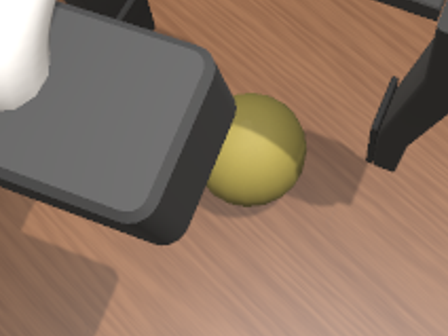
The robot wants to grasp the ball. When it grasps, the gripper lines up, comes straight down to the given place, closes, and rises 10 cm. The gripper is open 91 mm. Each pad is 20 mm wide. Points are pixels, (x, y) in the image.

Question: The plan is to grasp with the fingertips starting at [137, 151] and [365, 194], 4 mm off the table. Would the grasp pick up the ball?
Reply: Yes
